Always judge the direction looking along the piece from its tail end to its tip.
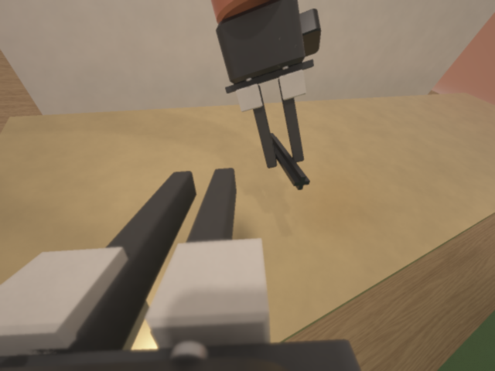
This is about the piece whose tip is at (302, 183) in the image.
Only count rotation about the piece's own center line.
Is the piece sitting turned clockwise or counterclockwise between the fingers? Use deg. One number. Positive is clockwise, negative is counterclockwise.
-20
